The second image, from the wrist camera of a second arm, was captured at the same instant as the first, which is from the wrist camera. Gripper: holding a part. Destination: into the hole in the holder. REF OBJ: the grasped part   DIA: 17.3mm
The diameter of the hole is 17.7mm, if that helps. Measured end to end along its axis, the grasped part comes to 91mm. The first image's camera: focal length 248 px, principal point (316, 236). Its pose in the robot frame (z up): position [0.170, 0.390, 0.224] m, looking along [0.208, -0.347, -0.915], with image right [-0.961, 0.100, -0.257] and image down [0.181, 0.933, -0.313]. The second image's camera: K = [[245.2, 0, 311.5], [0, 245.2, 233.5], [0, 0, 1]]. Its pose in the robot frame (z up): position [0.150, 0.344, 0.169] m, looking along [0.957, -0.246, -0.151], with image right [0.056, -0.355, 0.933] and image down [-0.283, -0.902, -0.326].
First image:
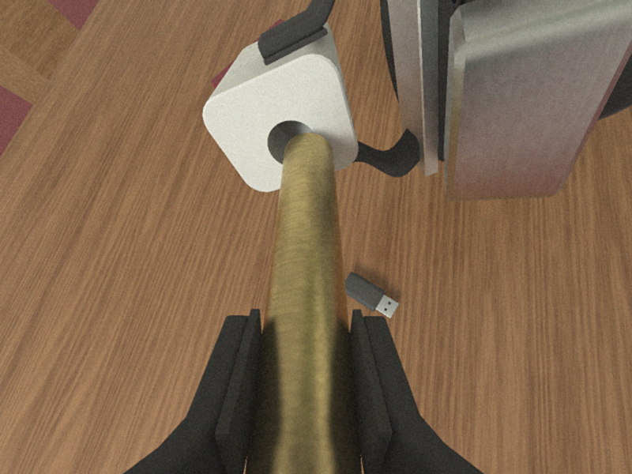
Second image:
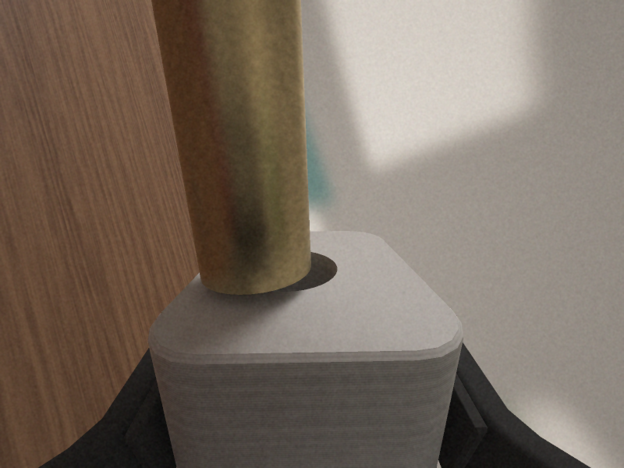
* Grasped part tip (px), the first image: (308, 155)
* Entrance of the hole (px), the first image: (292, 145)
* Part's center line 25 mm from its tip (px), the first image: (308, 205)
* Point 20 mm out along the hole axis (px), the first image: (288, 180)
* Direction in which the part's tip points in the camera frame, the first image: [-0.01, -0.78, 0.62]
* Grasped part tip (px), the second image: (258, 267)
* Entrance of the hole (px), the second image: (288, 267)
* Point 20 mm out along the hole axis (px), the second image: (285, 151)
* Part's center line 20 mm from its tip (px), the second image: (244, 135)
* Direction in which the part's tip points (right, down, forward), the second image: [0.03, 0.96, 0.28]
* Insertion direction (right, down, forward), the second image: [0.00, 0.96, 0.28]
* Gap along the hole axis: 2.0 mm
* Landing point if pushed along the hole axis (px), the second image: (259, 278)
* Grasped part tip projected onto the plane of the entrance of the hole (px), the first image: (308, 152)
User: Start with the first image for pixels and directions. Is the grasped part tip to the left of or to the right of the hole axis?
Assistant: Right
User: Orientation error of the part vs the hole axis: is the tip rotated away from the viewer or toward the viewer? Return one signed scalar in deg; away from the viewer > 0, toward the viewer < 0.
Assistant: -2
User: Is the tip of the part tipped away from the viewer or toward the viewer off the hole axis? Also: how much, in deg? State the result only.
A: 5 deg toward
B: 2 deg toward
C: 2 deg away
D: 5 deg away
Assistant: B
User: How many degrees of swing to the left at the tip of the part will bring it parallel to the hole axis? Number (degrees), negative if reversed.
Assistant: -1
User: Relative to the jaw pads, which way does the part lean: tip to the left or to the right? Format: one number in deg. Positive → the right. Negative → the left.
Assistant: 0
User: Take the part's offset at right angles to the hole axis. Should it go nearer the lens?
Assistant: Yes
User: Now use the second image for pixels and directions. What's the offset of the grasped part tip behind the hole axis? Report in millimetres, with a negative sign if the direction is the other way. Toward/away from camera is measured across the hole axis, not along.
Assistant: -3.6
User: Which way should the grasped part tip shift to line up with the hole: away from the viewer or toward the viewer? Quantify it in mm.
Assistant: 3.6 mm away
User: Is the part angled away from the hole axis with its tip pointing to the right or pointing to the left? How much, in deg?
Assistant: 2 deg right
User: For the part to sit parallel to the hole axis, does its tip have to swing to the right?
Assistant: No
